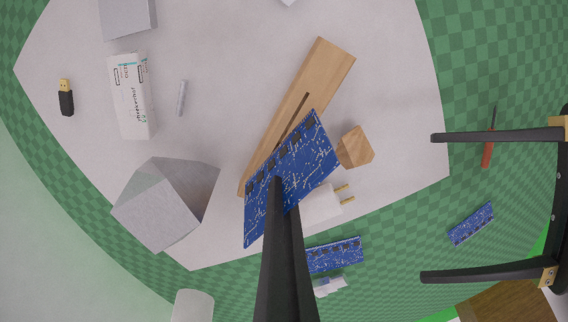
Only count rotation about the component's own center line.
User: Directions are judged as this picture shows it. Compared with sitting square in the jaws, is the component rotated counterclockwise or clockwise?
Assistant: Clockwise

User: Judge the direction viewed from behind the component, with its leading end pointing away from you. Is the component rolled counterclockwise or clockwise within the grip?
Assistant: Clockwise

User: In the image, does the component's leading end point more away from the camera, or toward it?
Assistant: Away

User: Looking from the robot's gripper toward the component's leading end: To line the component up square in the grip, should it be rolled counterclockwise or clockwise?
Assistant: Counterclockwise

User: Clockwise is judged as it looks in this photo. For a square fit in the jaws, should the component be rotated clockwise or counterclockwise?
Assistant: Counterclockwise
